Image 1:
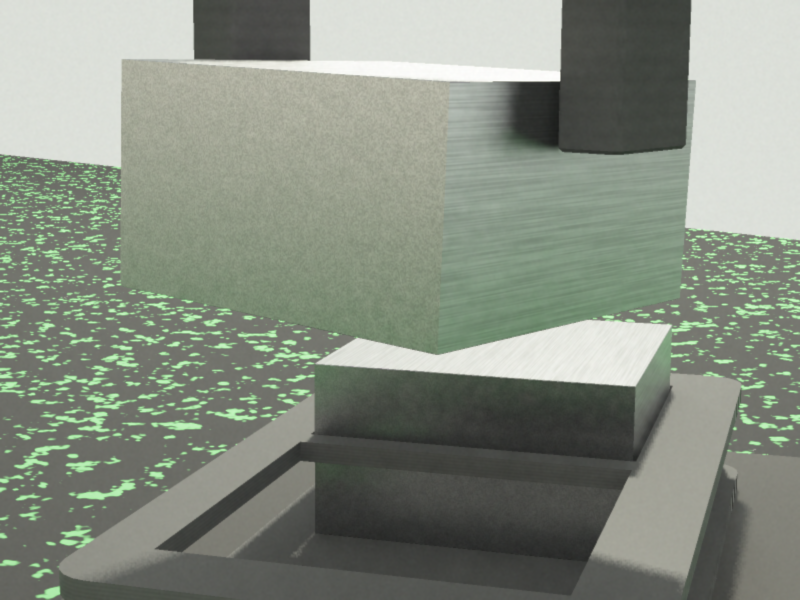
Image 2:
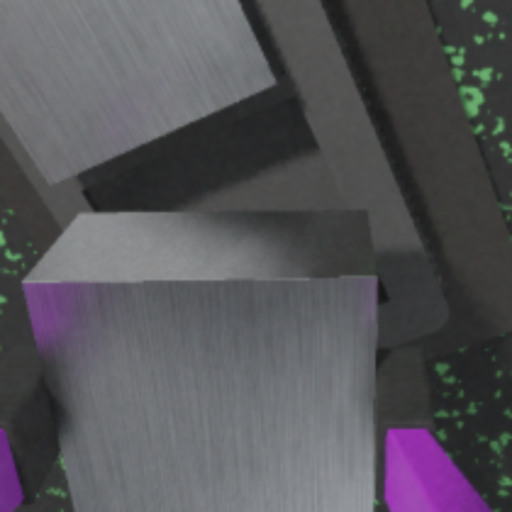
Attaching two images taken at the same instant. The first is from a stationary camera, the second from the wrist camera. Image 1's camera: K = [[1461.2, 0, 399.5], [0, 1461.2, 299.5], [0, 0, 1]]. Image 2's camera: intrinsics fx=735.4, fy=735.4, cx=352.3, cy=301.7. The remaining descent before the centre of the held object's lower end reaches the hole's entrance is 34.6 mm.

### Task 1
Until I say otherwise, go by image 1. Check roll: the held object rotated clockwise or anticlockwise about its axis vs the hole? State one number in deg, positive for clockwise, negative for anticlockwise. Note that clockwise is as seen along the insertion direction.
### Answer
23
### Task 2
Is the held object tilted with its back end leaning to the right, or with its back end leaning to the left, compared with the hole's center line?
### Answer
right
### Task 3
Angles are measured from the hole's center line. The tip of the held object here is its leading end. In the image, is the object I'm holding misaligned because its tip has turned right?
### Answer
No
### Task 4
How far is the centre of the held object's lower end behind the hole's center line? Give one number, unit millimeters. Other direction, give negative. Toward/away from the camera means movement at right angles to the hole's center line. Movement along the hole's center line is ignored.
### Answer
-6.3
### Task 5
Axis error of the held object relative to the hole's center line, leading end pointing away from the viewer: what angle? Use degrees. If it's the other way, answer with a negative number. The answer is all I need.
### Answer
1
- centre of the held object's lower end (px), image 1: (405, 292)
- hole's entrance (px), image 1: (413, 506)
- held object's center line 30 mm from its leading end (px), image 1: (413, 85)
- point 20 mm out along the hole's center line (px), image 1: (414, 379)
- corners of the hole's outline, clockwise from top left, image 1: (153, 549), (300, 441), (631, 470), (570, 595)
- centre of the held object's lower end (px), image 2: (235, 335)
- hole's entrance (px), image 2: (241, 247)
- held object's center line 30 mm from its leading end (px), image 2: (217, 416)
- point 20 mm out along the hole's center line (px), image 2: (230, 282)
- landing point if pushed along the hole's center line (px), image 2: (253, 268)
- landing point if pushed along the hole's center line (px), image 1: (403, 519)
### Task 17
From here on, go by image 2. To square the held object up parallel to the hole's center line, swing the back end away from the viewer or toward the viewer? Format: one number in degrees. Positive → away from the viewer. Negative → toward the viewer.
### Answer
1
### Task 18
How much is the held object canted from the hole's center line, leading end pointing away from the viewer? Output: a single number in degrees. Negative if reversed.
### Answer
1
